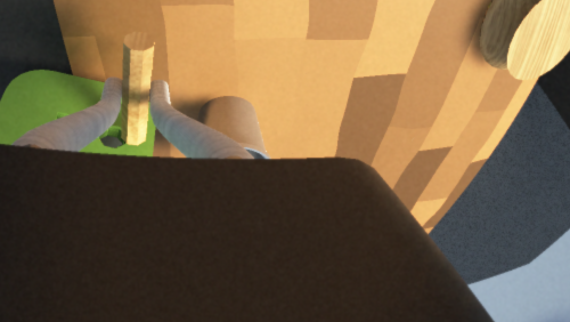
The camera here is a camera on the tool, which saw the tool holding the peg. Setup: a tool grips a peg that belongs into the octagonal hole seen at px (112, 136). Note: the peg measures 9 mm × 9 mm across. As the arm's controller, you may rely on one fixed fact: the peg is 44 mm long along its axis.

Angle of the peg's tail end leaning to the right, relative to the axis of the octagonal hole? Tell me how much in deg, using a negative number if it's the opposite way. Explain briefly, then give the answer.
Leading end at [133, 135]
30 mm back along its center line: [136, 76]
If it were straight, that would be at [149, 78]
The difference has a component of 12.4 px to the left
At about 3.11 px/mm, that's 12.4 / 3.11 = 4.0 mm
Its tail end leans asin(4.0 / 30) = 8° that way, so its leading end points to the right
So: -8
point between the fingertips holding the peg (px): [136, 85]
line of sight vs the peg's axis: 39°
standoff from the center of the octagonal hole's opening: 3.2 mm
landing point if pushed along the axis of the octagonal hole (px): [132, 140]
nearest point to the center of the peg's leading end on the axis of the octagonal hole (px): [113, 130]
